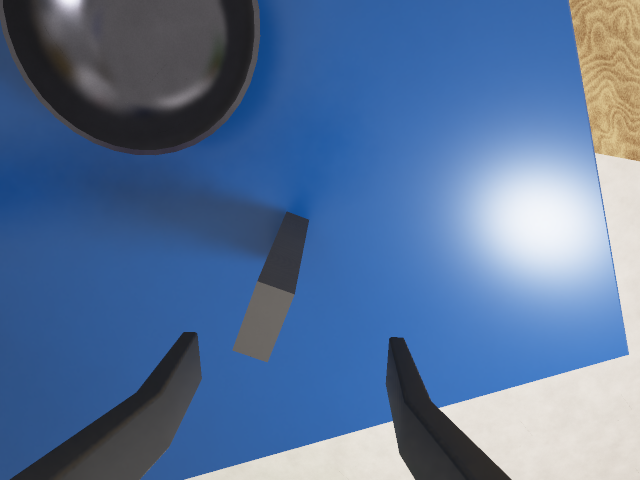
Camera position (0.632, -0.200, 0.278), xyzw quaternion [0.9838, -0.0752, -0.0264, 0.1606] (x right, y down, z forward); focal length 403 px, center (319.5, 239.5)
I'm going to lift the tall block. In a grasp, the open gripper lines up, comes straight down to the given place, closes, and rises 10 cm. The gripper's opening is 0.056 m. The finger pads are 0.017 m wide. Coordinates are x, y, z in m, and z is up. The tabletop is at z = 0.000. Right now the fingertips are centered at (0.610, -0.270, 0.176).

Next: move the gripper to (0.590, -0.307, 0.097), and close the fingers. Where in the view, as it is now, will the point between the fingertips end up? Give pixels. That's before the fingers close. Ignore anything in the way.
(282, 333)

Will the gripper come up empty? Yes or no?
No

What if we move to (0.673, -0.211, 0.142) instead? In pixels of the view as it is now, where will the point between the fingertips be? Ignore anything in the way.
(466, 115)

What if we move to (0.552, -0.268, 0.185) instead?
(91, 394)

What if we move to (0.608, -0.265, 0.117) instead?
(299, 268)
